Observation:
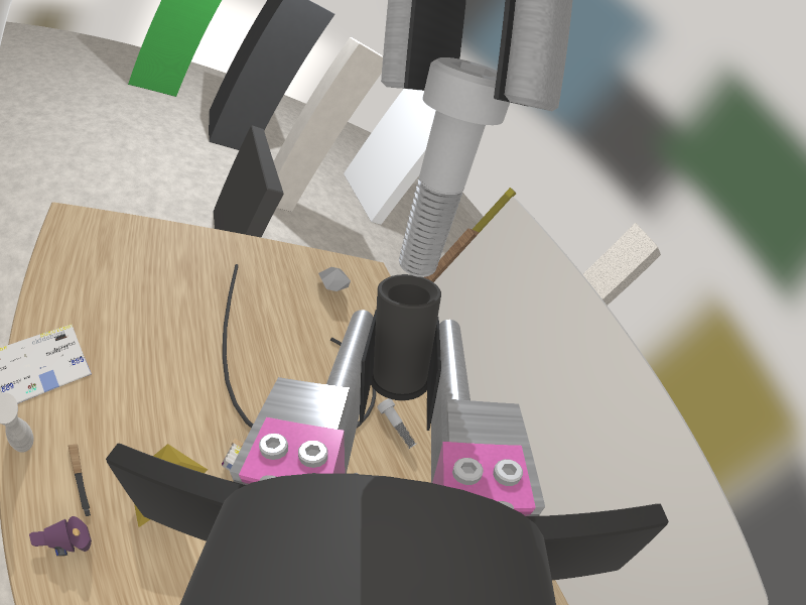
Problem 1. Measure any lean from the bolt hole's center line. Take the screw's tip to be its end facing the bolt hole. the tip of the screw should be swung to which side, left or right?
right
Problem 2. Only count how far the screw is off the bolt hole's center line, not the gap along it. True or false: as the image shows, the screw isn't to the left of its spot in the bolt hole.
True
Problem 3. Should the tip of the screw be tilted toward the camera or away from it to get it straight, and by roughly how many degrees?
Toward the camera, 16°
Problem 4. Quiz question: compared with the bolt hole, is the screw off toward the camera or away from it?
Away from it
